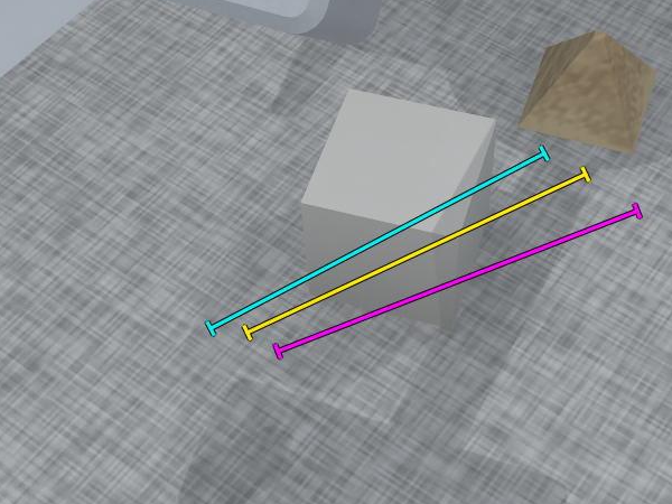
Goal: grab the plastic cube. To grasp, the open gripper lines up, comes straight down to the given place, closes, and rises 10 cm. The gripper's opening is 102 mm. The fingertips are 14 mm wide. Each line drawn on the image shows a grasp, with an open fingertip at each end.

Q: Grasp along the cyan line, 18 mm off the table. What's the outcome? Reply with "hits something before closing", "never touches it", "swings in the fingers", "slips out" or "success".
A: success
